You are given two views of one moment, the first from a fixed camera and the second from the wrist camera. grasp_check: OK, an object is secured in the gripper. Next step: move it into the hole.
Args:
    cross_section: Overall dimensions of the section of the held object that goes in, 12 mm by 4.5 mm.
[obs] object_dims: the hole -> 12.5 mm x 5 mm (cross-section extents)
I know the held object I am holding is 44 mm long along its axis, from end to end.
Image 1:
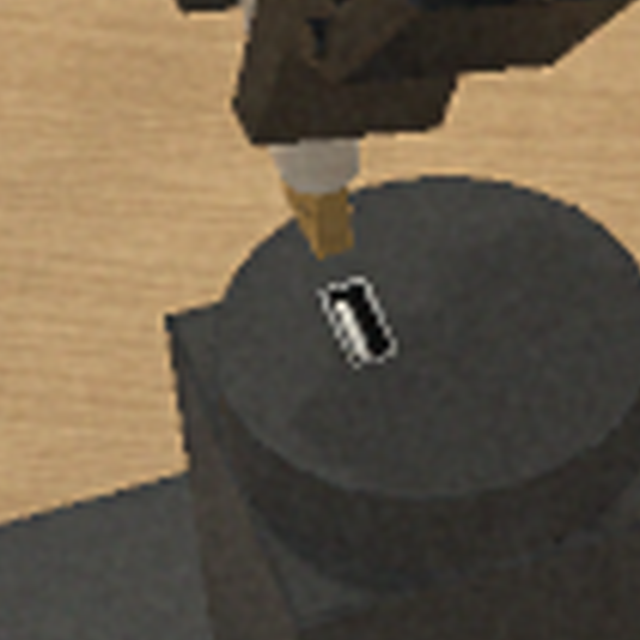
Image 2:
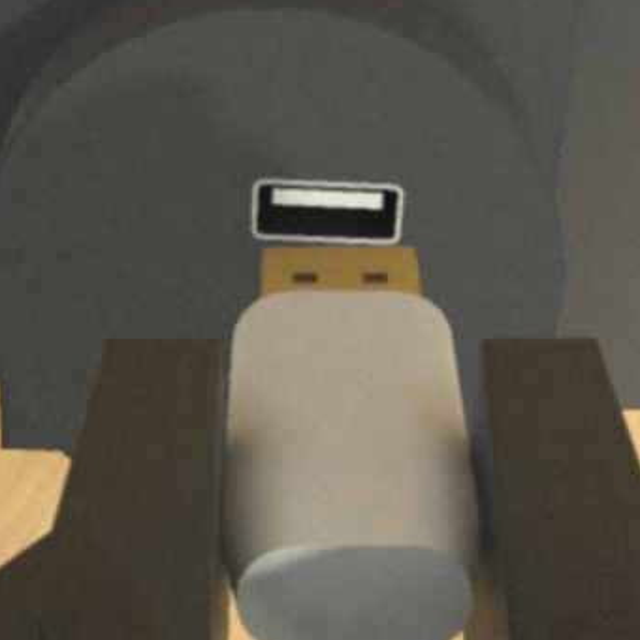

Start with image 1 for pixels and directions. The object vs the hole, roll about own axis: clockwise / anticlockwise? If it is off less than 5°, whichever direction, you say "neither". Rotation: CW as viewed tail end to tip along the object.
neither
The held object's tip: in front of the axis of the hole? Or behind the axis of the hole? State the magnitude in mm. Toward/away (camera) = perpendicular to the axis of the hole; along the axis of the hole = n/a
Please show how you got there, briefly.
Image 1: tip at (318, 221), hole at (358, 322)
Image 2: tip at (338, 271), hole at (327, 211)
Let g be the gap along the axis, d the offset away from image 1's camera, and s the offset to the right in image 1
s ≈ -3.5 mm
In image 1 it looks 12.3 mm out along the axis: 0.68 g + 0.73 d = 12.3
In image 2 it looks 0.7 mm across the axis (right is positive): 0.94 d - 0.33 s = 0.7
Solving: g = 18.6 mm, d = -0.5 mm
So: 0.5 mm in front
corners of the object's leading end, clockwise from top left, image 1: (282, 193), (318, 182), (354, 249), (318, 260)
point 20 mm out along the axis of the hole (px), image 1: (346, 207)
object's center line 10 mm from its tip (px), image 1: (311, 161)
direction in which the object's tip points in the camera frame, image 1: [-0.01, 0.64, 0.77]
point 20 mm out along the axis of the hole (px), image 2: (331, 318)
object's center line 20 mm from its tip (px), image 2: (344, 398)
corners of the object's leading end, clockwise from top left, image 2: (262, 245), (415, 245), (413, 296), (263, 296)
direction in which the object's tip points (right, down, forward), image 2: [0.00, -0.52, 0.85]
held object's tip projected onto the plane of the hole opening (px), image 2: (333, 175)
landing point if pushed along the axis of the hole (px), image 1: (330, 327)
